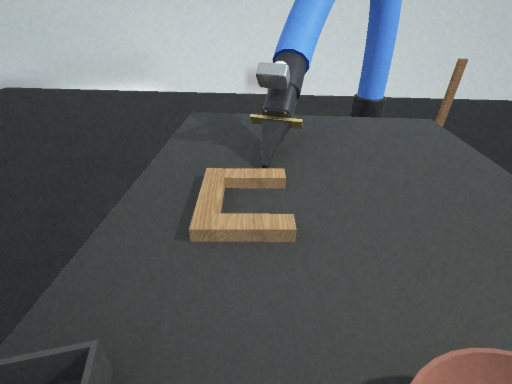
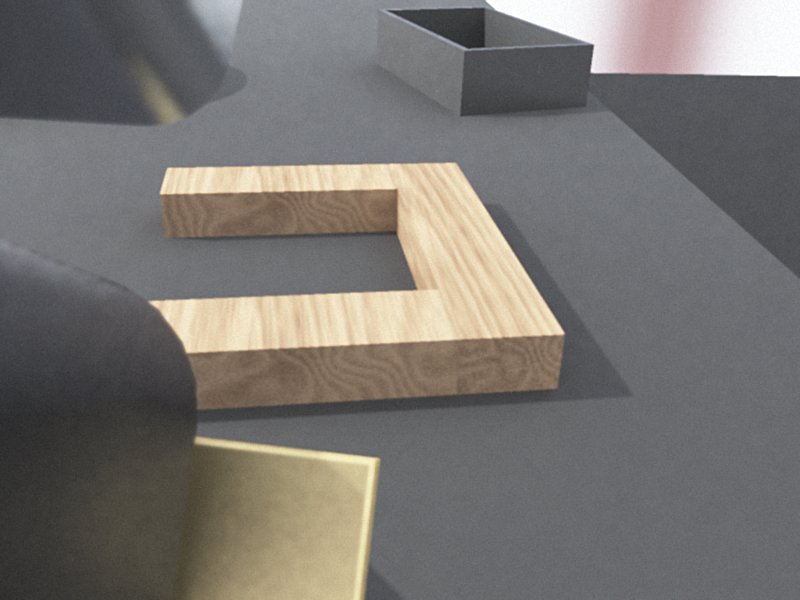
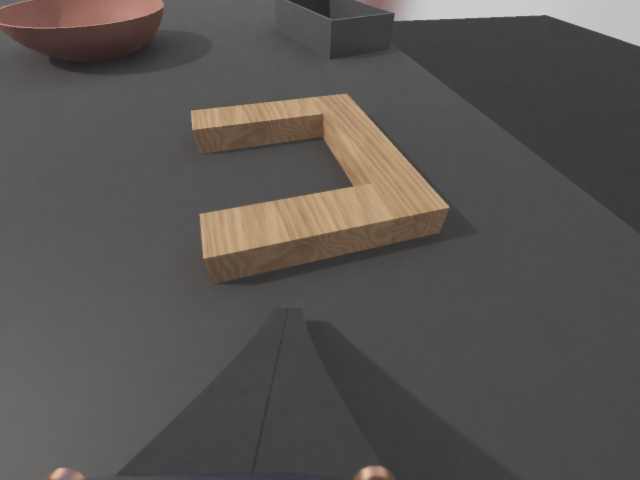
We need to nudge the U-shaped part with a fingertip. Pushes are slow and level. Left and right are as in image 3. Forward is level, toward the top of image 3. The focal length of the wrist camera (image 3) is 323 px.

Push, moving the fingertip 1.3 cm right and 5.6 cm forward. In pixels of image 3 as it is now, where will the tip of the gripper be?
(320, 226)

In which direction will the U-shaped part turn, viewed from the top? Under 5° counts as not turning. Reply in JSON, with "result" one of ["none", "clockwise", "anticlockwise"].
{"result": "none"}

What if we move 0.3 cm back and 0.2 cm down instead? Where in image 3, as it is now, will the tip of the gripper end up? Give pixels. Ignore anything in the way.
(288, 328)

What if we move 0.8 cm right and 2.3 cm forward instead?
(310, 274)
